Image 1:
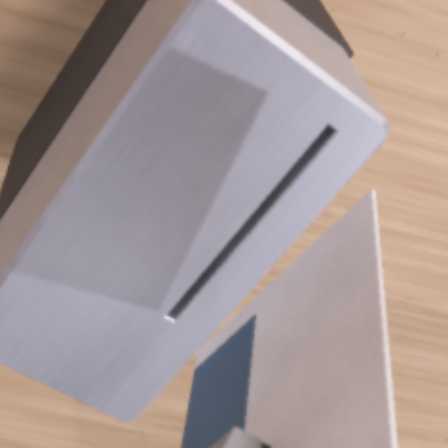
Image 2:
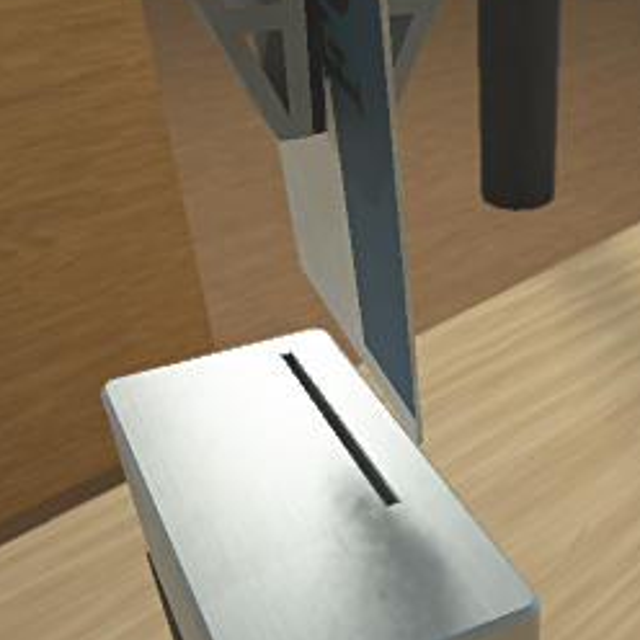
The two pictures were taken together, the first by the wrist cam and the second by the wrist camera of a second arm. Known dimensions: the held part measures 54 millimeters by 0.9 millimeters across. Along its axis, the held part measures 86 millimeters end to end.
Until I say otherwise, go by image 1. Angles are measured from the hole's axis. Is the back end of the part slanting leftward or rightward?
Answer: It slants leftward.
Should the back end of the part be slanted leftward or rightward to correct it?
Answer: It should be slanted rightward.
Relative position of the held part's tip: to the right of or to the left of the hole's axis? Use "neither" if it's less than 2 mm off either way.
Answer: right
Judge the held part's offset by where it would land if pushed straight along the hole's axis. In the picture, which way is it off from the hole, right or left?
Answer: right
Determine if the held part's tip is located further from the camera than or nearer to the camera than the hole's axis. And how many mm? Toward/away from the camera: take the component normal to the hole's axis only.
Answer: 4.3 mm further
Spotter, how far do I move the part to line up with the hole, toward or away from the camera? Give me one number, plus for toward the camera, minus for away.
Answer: +4.3 mm
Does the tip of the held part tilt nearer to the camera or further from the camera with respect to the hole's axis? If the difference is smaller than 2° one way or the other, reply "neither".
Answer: nearer
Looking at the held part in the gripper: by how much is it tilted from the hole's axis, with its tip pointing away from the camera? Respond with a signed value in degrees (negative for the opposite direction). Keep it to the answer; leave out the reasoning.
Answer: -3
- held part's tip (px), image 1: [278, 277]
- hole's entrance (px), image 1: [245, 230]
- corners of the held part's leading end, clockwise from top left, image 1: [201, 346], [366, 193], [370, 195], [204, 348]
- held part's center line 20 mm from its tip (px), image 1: [273, 347]
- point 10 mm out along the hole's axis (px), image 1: [250, 255]
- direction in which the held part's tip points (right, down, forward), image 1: [0.10, -0.64, 0.76]
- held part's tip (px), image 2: [357, 348]
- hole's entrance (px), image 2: [334, 420]
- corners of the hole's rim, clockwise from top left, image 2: [281, 355], [291, 352], [398, 500], [386, 504]
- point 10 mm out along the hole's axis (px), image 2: [328, 375]
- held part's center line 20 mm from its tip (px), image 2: [344, 257]
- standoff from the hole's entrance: 13.5 mm
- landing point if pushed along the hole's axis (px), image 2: [363, 410]
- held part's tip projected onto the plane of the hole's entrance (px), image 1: [270, 242]
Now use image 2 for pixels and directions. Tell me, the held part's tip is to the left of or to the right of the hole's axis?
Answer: right
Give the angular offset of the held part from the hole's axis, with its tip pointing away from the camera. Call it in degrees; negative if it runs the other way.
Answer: 11
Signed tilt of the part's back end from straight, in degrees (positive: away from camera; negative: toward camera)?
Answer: -11°
